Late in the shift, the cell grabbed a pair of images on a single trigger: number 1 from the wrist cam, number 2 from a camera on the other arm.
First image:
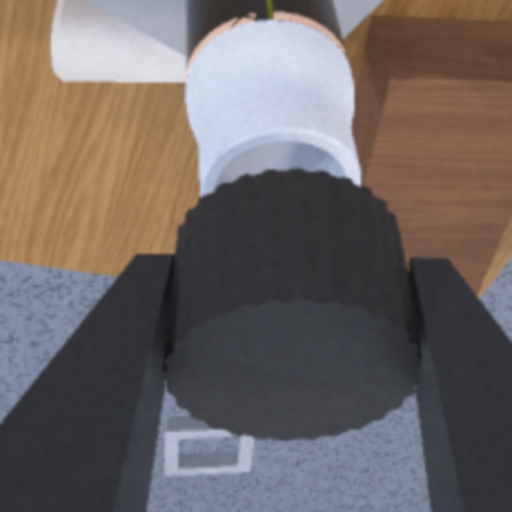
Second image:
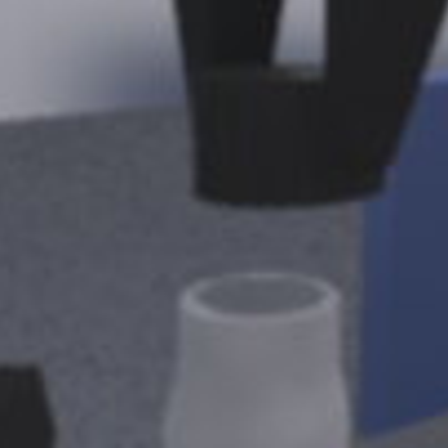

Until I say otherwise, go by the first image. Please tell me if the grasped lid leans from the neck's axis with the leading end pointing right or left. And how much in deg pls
right, 3.6°

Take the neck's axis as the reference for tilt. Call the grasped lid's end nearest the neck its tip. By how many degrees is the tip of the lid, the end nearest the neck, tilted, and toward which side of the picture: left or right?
3.6° to the right

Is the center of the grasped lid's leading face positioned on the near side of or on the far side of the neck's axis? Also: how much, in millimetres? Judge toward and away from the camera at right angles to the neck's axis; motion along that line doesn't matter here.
near side, 6.7 mm
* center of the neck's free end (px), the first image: (281, 189)
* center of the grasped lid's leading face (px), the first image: (288, 246)
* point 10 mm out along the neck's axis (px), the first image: (286, 232)
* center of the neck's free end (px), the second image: (260, 295)
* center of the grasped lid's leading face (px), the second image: (290, 191)
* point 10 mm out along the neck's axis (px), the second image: (261, 241)
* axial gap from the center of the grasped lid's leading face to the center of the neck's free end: 18.5 mm
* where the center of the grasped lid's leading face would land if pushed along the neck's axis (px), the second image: (288, 287)
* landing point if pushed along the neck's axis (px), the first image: (278, 162)

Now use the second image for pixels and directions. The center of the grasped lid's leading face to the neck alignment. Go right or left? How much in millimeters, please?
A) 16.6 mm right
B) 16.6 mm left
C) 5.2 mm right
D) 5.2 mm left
D

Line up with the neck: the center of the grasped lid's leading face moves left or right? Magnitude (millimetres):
left, 5.2 mm
